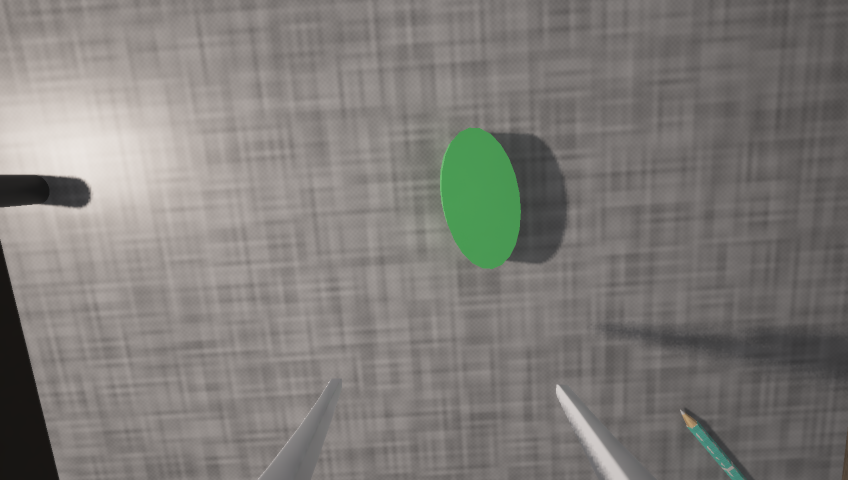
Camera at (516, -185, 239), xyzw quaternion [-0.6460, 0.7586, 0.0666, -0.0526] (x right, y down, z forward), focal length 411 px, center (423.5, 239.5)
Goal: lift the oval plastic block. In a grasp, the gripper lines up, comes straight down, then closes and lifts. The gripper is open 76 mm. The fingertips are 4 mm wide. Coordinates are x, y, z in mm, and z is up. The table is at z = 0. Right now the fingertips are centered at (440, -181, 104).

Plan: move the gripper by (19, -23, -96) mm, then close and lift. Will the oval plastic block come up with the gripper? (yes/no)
no

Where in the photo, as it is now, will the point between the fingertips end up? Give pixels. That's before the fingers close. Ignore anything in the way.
(474, 263)

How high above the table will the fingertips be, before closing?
8 mm
